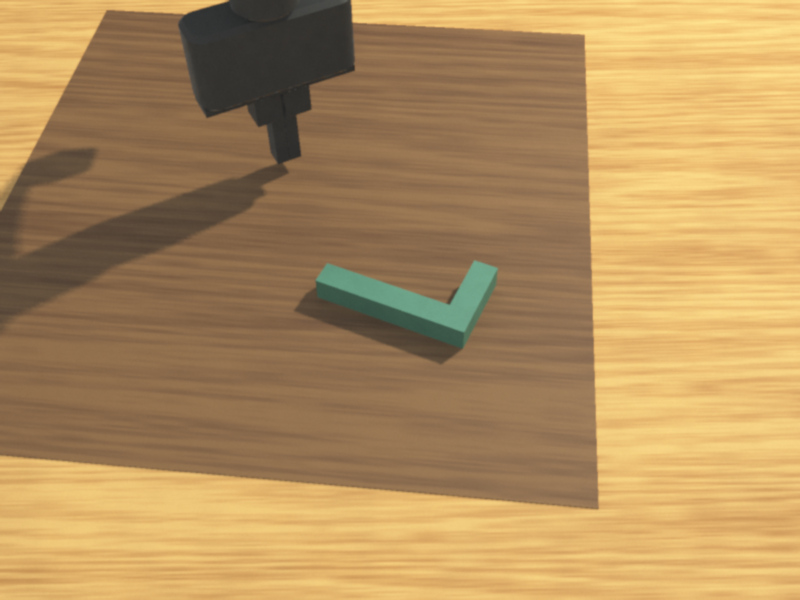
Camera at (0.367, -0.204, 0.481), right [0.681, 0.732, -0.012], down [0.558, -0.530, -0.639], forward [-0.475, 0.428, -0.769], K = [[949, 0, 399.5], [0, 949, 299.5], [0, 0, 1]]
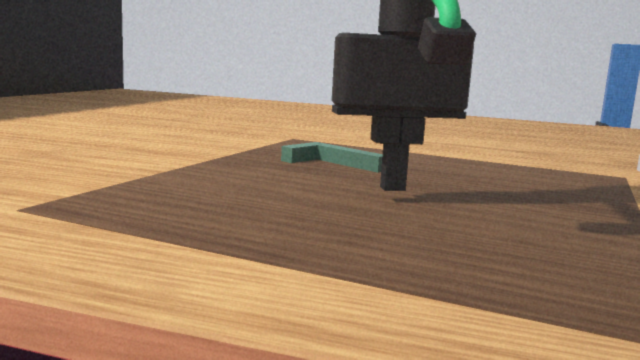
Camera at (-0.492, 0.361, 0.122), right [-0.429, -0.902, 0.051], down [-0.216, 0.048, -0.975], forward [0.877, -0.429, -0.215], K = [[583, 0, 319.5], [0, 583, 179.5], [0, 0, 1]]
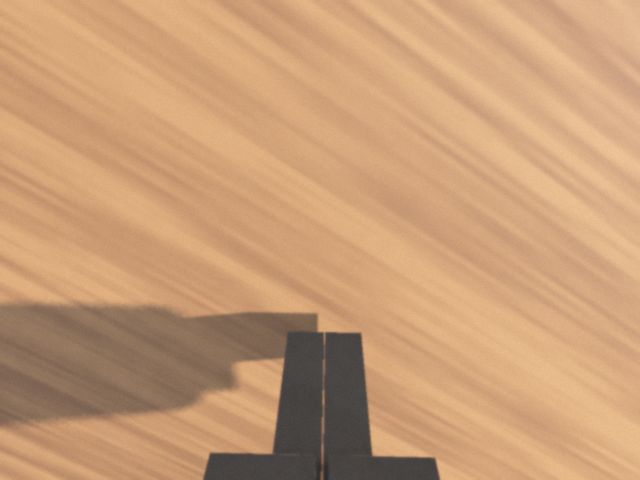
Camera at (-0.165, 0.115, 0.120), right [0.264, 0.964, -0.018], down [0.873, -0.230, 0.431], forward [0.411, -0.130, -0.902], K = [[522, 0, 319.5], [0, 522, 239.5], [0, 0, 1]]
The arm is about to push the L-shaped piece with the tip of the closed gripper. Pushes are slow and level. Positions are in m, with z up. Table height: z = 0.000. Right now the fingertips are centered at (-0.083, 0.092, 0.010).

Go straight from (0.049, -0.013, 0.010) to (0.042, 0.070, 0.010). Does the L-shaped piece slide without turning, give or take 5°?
No.
